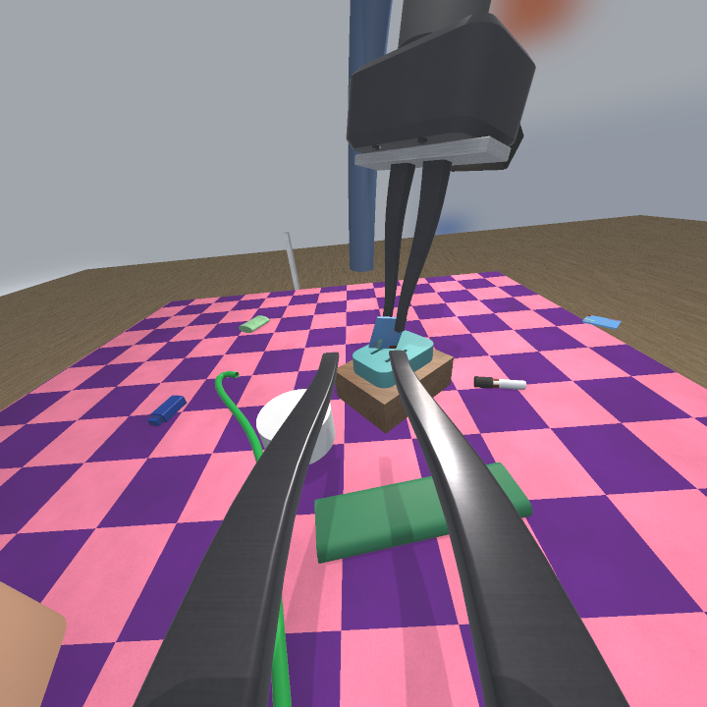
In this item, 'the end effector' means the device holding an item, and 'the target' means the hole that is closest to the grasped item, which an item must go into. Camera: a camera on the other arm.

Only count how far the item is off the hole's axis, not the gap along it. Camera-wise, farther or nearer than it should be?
Nearer
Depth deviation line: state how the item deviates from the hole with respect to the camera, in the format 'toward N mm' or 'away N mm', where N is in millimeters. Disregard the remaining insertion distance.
toward 3.3 mm
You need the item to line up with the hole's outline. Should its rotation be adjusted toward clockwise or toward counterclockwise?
It should be adjusted toward counterclockwise.
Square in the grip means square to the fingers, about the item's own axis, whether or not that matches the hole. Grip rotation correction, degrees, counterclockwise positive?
+30°
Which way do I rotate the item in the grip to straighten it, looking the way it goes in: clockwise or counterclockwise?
counterclockwise
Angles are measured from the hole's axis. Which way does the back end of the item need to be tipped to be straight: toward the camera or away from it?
The back end needs to be tipped away from the camera.
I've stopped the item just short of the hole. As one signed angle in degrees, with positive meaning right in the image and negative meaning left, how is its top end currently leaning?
15°
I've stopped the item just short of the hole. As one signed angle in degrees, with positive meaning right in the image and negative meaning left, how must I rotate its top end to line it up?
-15°
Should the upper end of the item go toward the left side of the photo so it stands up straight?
Yes
